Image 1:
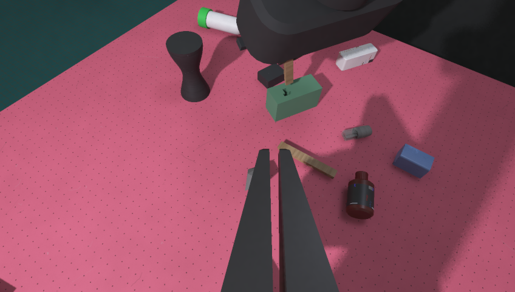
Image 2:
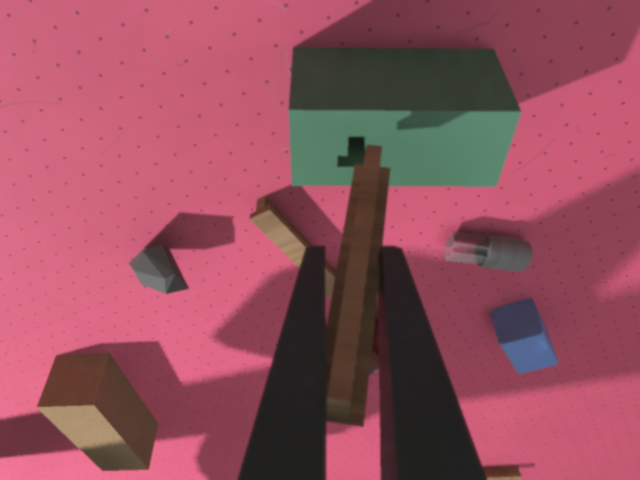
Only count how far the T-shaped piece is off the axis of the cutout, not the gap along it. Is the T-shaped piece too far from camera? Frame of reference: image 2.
No
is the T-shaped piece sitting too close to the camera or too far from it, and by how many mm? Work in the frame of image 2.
too close to the camera, 5 mm
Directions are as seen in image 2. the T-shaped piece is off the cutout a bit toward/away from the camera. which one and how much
toward, 5 mm
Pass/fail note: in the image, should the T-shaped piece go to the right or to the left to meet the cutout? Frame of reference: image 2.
To the left
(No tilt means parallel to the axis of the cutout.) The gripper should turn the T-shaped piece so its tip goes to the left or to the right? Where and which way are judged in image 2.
So the tip goes to the left.
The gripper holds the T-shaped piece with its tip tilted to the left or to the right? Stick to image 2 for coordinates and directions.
The tip is tilted to the right.
